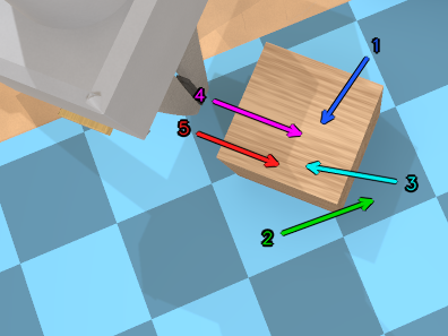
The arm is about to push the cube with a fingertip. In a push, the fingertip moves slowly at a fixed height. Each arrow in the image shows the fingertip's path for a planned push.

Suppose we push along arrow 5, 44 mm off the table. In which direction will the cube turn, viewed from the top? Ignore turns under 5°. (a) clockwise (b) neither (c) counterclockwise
c

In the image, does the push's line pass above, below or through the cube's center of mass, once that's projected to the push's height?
Below it

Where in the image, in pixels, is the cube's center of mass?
(305, 134)

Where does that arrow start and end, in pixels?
From (198, 133) to (276, 163)
